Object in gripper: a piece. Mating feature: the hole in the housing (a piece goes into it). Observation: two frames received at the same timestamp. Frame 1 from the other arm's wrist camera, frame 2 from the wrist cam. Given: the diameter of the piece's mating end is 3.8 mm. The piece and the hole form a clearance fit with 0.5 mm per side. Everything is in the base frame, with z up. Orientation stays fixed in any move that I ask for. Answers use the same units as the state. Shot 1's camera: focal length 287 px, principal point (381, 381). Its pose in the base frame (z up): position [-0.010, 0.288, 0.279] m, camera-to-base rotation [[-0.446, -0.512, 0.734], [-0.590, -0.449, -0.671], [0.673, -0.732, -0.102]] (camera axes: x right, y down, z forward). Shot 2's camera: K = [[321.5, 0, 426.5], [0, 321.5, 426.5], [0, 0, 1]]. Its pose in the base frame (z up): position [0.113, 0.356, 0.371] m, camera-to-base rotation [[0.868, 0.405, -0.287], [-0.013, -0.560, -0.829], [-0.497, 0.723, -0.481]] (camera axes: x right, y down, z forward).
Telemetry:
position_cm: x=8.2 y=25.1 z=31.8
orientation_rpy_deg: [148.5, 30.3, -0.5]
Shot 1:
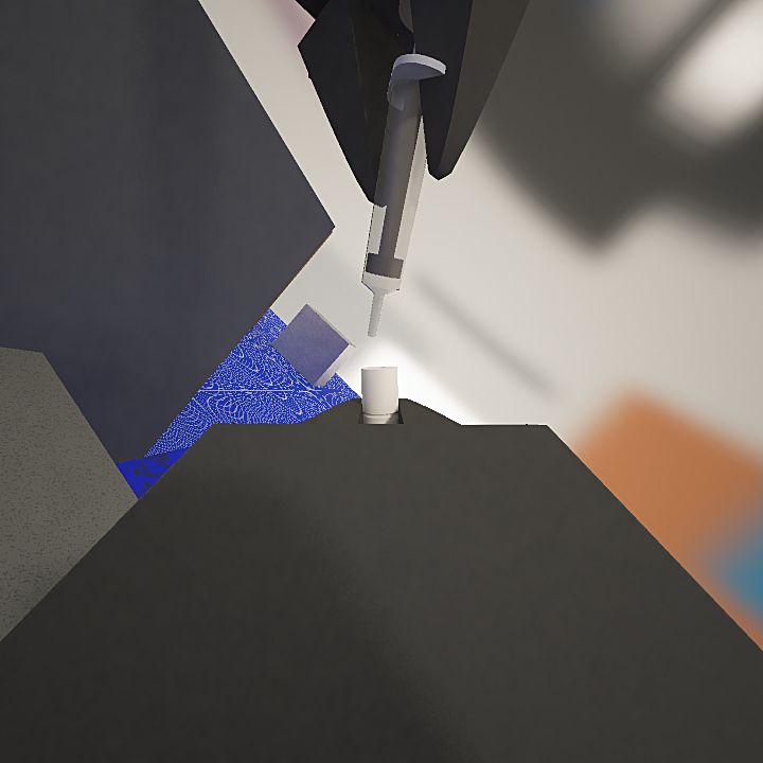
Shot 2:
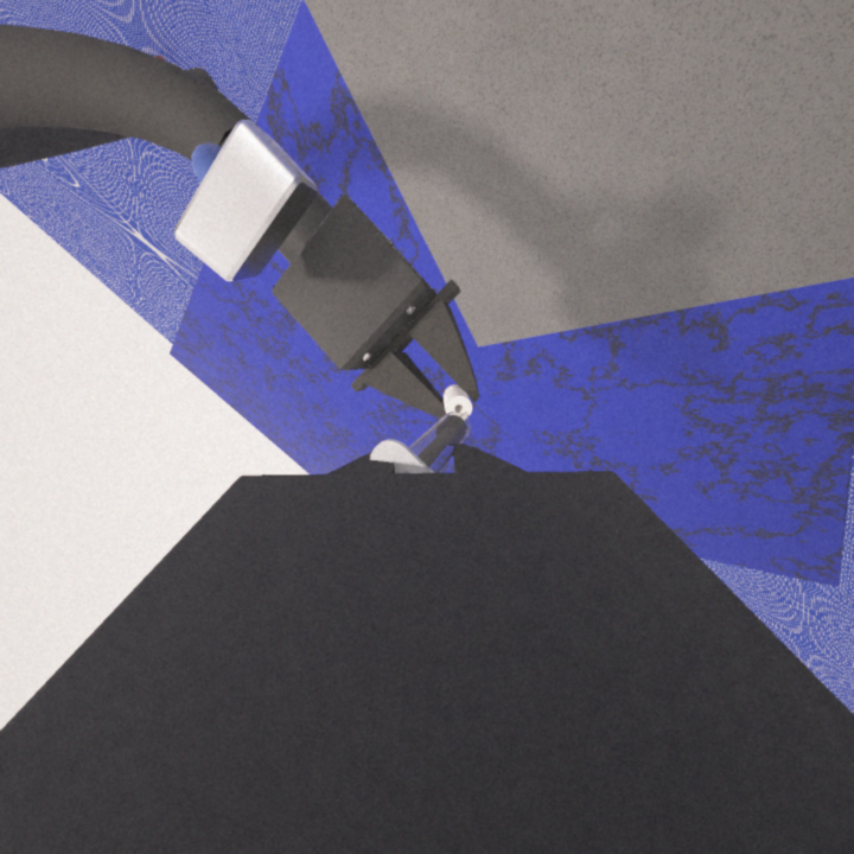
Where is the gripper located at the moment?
x=8.2 y=25.1 z=31.8

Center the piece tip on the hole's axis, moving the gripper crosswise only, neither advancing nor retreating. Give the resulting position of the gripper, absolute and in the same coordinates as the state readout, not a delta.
x=8.0 y=25.0 z=32.0
